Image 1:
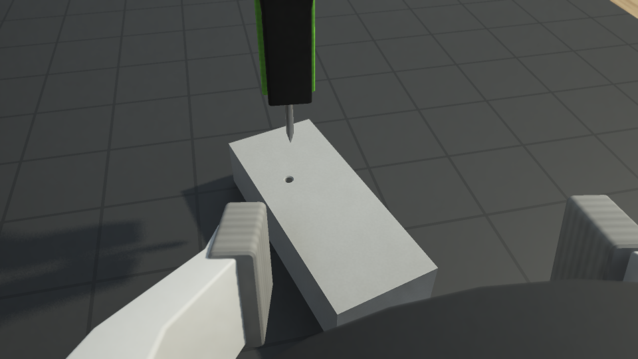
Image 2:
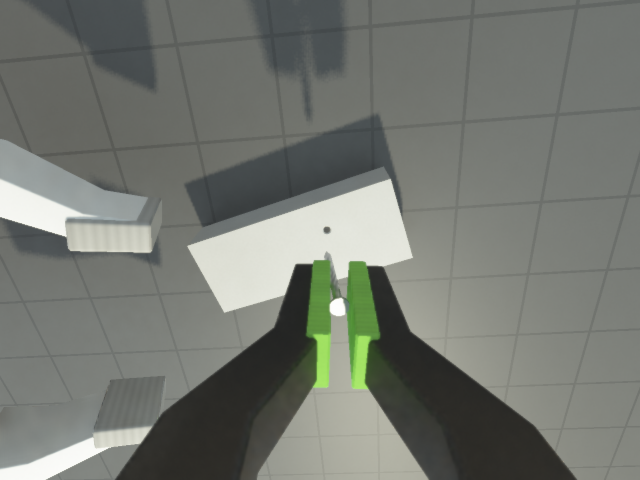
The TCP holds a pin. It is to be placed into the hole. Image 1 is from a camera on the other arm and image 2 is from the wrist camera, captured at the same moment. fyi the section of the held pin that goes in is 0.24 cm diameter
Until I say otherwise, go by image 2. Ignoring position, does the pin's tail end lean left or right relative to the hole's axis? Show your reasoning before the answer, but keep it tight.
Tip at (326, 251)
30 mm back along its center line: (338, 302)
If it were straight, that would be at (325, 302)
The difference has a component of 13.3 px right
At about 3.82 px/mm, that's 13.3 / 3.82 = 3.5 mm
Its tail end leans asin(3.5 / 30) = 7° that way, so its tip points left
Answer: right
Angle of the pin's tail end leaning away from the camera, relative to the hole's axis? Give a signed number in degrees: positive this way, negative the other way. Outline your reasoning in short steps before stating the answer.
Tip at (326, 251)
30 mm back along its center line: (338, 302)
If it were straight, that would be at (325, 302)
The difference has a component of 0.1 px toward the camera
At about 3.19 px/mm, that's 0.1 / 3.19 = 0.0 mm
Its tail end leans asin(0.0 / 30) = 0° that way
Answer: 0
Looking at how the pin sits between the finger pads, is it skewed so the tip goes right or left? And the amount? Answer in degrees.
7° left
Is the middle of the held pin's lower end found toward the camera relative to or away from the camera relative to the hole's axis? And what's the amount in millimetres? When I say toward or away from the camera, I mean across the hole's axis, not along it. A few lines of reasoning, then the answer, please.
Image 2: tip at (326, 251), hole at (326, 230)
Image 1: tip at (290, 142), hole at (288, 179)
Let g be the gap along the axis, d the offset away from image 2's camera, and s the offset to the right in image 2
s ≈ 0.0 mm
In image 2 it looks 7.2 mm out along the axis: 0.39 g + 0.92 d = 7.2
In image 1 it looks 11.7 mm out along the axis: 0.74 g + 0.04 d + 0.67 s = 11.7
Solving: g = 15.7 mm, d = 1.2 mm
Answer: 1.2 mm away
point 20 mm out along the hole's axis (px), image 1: (286, 131)
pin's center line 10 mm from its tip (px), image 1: (289, 114)
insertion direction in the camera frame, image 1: [-0.01, 0.74, 0.68]
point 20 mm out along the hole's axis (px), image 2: (326, 254)
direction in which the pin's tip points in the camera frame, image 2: [-0.09, -0.42, 0.90]
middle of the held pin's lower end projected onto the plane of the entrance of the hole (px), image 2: (326, 232)
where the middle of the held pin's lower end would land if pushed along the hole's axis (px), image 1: (292, 178)
